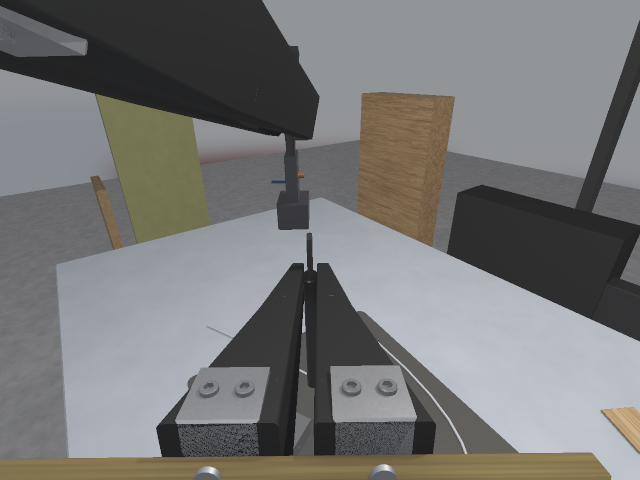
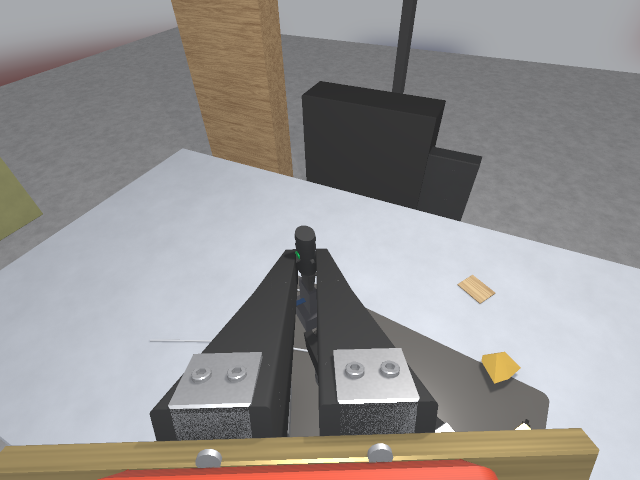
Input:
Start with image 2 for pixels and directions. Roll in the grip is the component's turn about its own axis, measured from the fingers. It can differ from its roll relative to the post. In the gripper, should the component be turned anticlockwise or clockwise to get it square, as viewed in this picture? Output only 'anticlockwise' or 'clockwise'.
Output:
clockwise

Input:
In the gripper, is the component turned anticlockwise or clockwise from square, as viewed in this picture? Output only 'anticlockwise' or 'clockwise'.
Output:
anticlockwise

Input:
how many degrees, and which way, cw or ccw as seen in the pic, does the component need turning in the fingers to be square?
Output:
27° cw

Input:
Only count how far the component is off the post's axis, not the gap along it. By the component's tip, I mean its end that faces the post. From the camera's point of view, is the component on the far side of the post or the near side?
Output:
The near side

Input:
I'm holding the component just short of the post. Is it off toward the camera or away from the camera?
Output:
It's off toward the camera.

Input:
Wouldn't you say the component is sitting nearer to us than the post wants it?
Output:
Yes

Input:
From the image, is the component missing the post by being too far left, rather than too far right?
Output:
Yes

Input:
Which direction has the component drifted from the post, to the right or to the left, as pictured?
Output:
It has drifted to the left.

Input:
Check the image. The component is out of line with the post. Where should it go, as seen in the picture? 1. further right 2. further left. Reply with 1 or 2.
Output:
1
